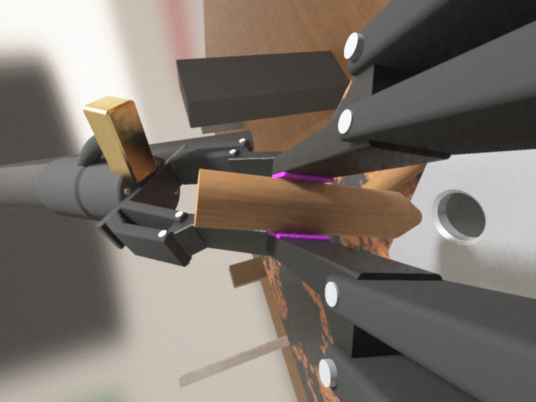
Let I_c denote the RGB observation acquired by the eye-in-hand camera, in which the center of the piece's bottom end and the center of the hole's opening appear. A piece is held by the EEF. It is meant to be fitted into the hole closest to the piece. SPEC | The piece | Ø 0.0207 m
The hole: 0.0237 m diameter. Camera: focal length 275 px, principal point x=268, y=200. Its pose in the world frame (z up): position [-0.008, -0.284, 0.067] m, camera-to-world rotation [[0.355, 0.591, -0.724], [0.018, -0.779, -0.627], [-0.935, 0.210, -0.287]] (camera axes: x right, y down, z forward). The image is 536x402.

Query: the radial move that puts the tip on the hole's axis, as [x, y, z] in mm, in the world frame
[3.7, -4.3, 0.0]

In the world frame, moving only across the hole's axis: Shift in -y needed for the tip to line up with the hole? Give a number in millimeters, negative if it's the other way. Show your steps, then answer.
Move down in the image ≈ 5.5 mm, along [0.81, -0.58, 0.00]
Move away from the camera ≈ 1.4 mm, along [-0.58, -0.81, 0.00]
y: 5.5 × -0.58 + 1.4 × -0.81 = -4.3 mm
Answer: 4.3

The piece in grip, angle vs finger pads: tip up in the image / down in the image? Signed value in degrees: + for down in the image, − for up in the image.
0

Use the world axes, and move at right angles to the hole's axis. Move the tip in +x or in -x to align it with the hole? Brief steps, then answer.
Move down in the image ≈ 5.5 mm, along [0.81, -0.58, 0.00]
Move away from the camera ≈ 1.4 mm, along [-0.58, -0.81, 0.00]
x: 5.5 × 0.81 + 1.4 × -0.58 = 3.6 mm
Answer: +x

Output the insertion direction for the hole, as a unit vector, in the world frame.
[0.00, 0.00, -1.00]

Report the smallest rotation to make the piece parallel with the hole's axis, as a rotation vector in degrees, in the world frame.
[13, 11, 0]
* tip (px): x=415, y=217
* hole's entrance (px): x=456, y=217
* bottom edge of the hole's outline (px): x=467, y=241
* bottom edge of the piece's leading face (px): x=416, y=225
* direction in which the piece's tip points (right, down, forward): [0.96, 0.09, 0.28]
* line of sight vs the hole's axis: 41°
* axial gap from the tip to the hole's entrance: 23.8 mm
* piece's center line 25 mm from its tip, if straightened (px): x=369, y=230
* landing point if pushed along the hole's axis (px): x=454, y=205
